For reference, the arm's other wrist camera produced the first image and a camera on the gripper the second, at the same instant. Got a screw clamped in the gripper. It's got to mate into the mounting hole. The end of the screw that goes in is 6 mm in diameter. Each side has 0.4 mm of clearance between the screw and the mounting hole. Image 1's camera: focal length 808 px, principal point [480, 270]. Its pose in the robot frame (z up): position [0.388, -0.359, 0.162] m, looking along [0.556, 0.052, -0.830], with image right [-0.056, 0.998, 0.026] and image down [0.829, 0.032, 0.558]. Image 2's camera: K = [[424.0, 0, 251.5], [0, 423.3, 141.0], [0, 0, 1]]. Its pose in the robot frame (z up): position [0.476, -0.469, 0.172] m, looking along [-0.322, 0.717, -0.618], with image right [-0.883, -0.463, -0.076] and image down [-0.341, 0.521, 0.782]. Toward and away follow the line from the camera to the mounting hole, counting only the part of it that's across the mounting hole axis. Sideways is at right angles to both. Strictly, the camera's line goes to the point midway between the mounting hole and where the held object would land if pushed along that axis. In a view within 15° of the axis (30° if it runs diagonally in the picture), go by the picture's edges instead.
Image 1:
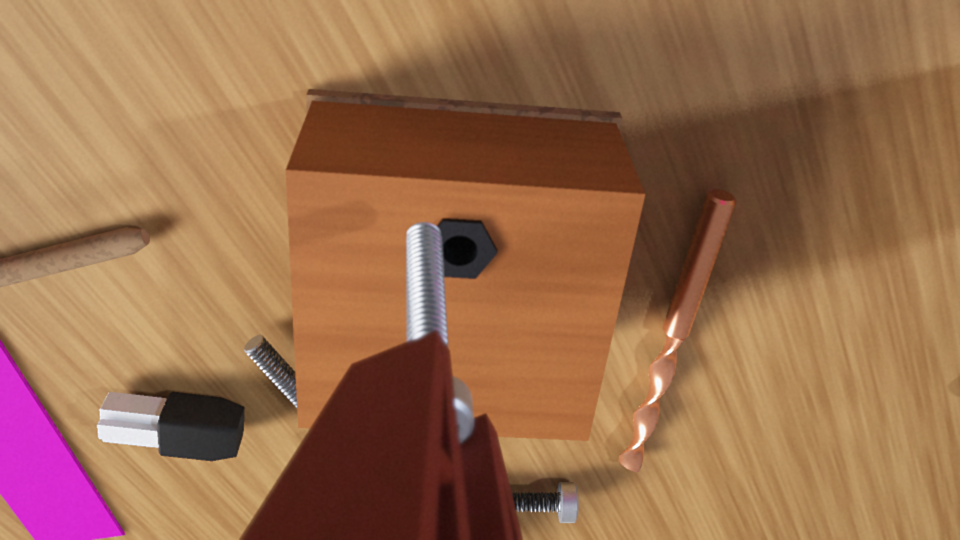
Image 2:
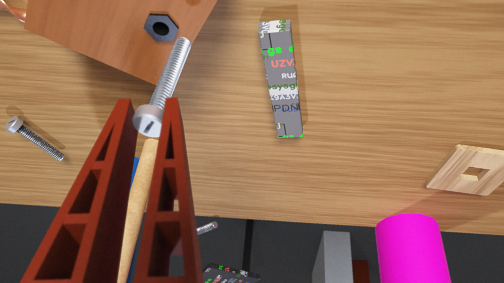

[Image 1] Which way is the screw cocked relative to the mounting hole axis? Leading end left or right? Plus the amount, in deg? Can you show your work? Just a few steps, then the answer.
Leading end at [424, 235]
20 mm back along its center line: [426, 313]
If it were straight, that would be at [419, 305]
The difference has a component of 6.7 px right
At about 6.75 px/mm, that's 6.7 / 6.75 = 1.0 mm
Its back end leans asin(1.0 / 20) = 3° that way, so its leading end points left
Answer: left, 3°
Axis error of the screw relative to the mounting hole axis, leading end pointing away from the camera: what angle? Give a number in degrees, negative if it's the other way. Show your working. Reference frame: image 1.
If it were straight, the screw would be seen about 32° from end-on
It's seen about 36° from end-on
Its back end leans 36 - 32 = 4° away from the camera, so its leading end points toward the camera
Answer: -4
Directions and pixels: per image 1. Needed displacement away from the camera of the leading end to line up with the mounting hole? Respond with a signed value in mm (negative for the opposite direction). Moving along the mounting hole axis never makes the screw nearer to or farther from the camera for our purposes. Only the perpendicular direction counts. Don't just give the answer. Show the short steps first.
Image 1: leading end at [424, 235], mounting hole at [459, 250]
Image 2: leading end at [183, 42], mounting hole at [160, 28]
Let g be the gap along the axis, d the offset away from image 1's camera, and s the offset to the right in image 1
s ≈ -6.3 mm
In image 1 it looks -2.7 mm out along the axis: 0.54 g + 0.84 d + 0.03 s = -2.7
In image 2 it looks 1.8 mm out along the axis: 0.64 g - 0.04 d + 0.77 s = 1.8
Solving: g = 9.8 mm, d = -9.3 mm
Answer: 9.3
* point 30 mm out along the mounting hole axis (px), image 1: [460, 355]
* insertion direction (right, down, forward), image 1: [-0.03, -0.56, 0.83]
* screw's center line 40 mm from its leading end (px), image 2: [150, 122]
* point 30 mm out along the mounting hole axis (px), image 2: [143, 81]
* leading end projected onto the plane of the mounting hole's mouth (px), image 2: [188, 27]
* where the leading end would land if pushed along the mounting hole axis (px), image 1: [425, 206]
